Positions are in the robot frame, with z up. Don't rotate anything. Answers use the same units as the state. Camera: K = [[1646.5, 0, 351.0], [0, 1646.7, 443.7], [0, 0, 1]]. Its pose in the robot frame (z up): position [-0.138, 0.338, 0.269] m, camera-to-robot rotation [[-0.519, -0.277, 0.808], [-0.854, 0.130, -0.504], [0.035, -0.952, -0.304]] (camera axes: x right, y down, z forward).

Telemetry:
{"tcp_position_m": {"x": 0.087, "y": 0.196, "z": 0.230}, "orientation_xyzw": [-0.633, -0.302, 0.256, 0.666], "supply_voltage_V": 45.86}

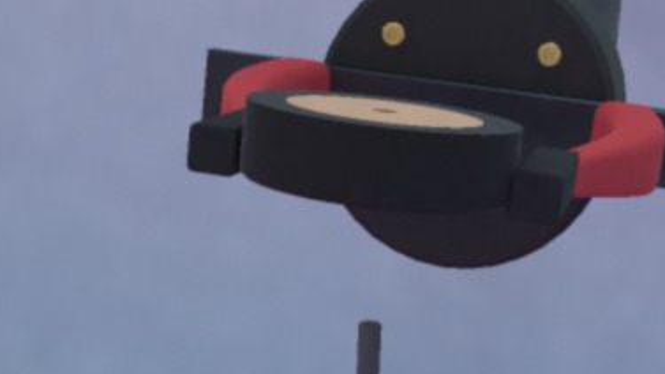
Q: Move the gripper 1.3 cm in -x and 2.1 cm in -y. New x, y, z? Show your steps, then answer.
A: Now at {"x": 0.087, "y": 0.196, "z": 0.230}
Move by {"x": -0.013, "y": -0.021, "z": 0.000}
x: 0.087 - 0.013 = 0.074
y: 0.196 - 0.021 = 0.175
z: 0.230 + 0.000 = 0.230
So: {"x": 0.074, "y": 0.175, "z": 0.230}

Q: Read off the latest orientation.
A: [-0.633, -0.302, 0.256, 0.666]
